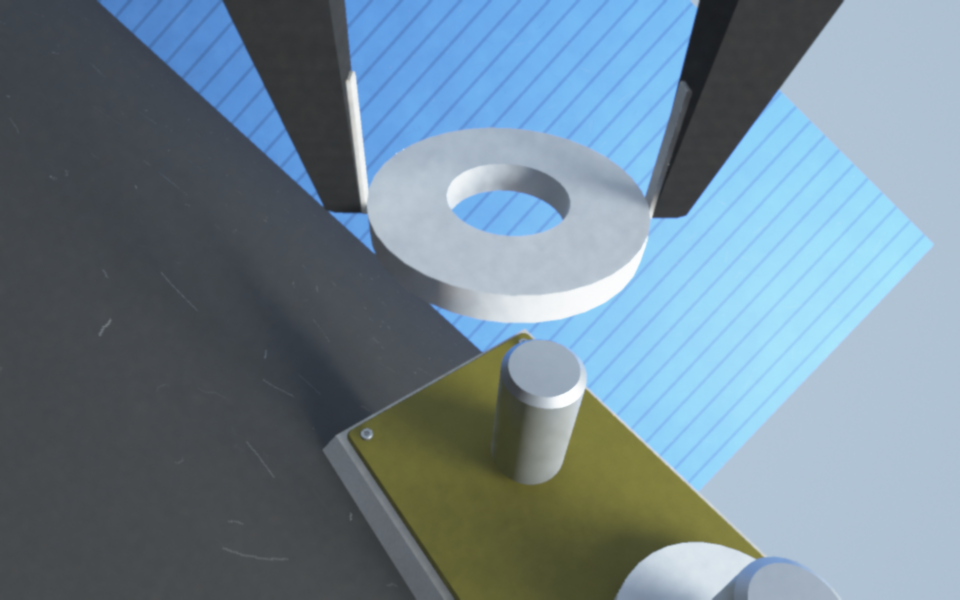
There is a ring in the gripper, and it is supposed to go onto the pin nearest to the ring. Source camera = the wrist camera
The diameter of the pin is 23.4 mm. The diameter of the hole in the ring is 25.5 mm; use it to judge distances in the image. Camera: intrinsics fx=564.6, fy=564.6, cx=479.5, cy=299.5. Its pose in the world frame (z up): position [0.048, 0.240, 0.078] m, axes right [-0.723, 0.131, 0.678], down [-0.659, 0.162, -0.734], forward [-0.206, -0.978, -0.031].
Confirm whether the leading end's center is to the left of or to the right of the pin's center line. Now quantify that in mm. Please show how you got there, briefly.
Leading end at (506, 224), pin at (544, 367)
Gap along the axis ≈ 44.5 mm
Pushed straight on, it lands at (492, 355)
Its miss has a component of 52.8 px to the left
Scale that way ≈ 3.72 px/mm
Offset = 52.8 / 3.72 = 14.2 mm
=> left, 14.2 mm

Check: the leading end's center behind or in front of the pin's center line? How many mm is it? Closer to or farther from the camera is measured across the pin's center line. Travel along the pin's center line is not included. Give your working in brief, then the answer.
Leading end at (506, 224), pin at (544, 367)
Gap along the axis ≈ 44.5 mm
Pushed straight on, it lands at (492, 355)
Its miss has a component of 3.4 px away from the viewer
Scale that way ≈ 2.89 px/mm
Offset = 3.4 / 2.89 = 1.2 mm
=> behind, 1.2 mm

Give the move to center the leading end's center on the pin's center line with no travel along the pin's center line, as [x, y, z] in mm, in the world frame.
[-11.5, 4.2, 7.2]

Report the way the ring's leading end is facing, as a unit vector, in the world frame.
[-0.58, -0.59, -0.57]

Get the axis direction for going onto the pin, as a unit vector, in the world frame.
[-0.58, -0.59, -0.57]
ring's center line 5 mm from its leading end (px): (508, 205)
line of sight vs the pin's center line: 39 degrees
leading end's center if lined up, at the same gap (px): (571, 237)
